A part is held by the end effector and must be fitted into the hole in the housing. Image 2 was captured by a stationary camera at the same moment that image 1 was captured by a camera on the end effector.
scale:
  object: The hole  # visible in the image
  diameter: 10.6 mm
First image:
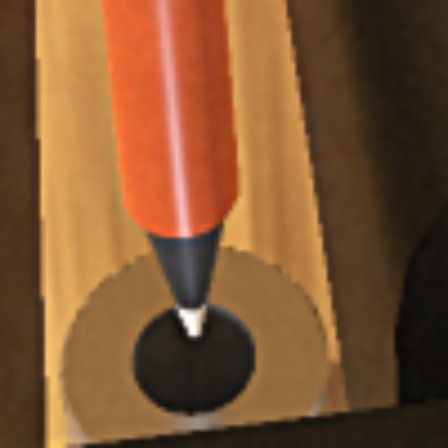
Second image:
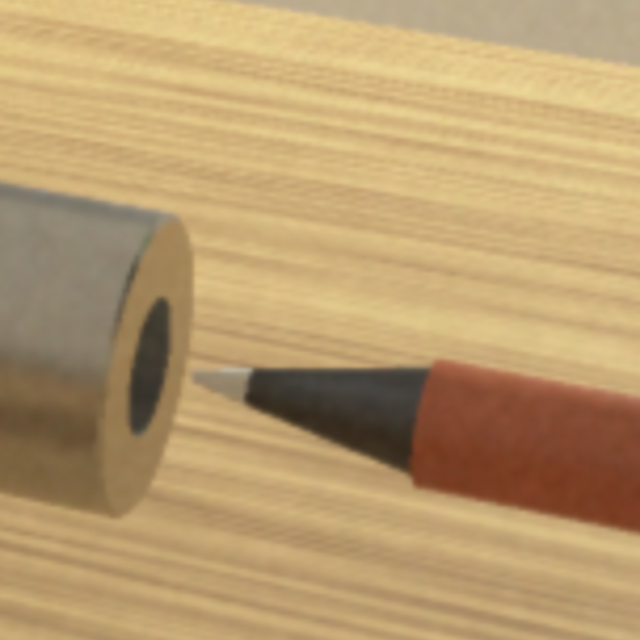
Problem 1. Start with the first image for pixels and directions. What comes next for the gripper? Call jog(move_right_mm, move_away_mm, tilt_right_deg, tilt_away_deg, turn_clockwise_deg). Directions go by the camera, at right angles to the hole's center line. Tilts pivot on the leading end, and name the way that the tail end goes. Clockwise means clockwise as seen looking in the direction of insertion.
jog(-0.3, 0.0, 0, 0, 0)
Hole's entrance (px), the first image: [194, 357]
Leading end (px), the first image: [194, 331]
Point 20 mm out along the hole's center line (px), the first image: [179, 192]
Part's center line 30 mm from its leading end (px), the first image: [170, 72]
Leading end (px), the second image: [192, 376]
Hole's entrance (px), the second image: [150, 366]
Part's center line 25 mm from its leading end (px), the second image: [537, 444]
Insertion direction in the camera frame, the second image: [-0.91, -0.15, 0.40]
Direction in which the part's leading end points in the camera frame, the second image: [-0.91, -0.15, 0.39]
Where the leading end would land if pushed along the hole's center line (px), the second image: [149, 367]
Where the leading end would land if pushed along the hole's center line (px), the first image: [197, 357]
